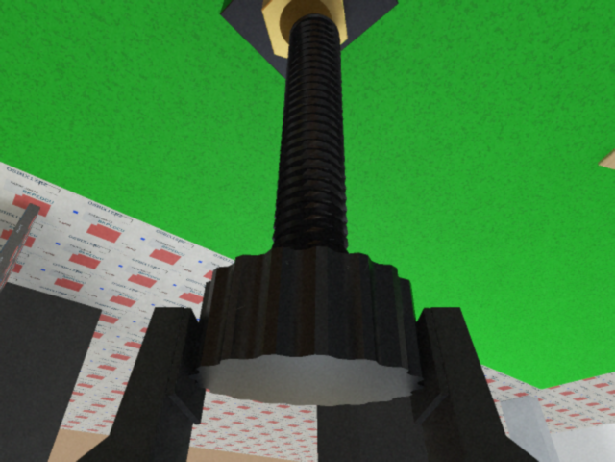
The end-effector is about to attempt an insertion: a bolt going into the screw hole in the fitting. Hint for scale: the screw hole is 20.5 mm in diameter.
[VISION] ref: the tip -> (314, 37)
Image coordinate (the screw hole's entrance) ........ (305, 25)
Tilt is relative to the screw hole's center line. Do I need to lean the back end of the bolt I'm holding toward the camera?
Yes.
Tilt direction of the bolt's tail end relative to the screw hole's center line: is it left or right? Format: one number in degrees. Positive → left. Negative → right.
+1
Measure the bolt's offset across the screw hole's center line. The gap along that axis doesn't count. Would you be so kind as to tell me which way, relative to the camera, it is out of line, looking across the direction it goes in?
Away from the camera
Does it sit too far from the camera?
Yes.
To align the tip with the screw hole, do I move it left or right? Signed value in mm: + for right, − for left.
-3
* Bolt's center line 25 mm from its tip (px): (313, 78)
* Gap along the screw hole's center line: 3 mm
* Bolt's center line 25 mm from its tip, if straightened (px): (315, 71)
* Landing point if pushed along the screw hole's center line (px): (314, 34)
